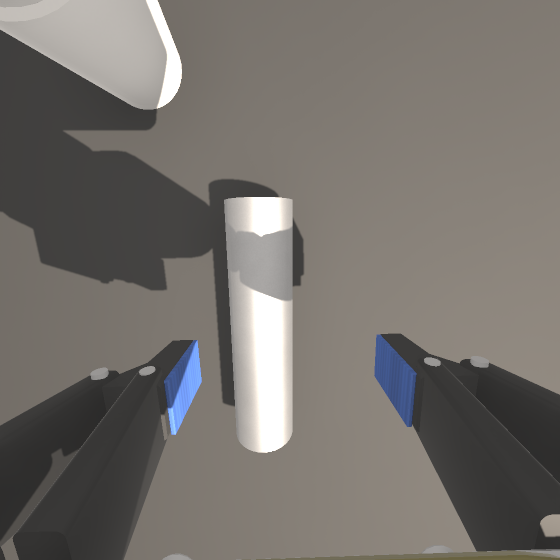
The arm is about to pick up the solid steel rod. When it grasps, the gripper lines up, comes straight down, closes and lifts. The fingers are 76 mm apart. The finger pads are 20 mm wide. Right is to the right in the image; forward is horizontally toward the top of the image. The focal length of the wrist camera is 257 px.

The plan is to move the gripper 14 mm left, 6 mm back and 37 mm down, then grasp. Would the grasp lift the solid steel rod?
No.

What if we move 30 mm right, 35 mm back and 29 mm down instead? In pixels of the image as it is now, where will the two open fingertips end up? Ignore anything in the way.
(270, 390) and (403, 386)

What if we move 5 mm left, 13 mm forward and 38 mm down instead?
(209, 304) and (343, 300)

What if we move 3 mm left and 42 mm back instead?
(199, 442) and (361, 437)

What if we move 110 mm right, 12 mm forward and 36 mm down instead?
(411, 307) and (545, 303)
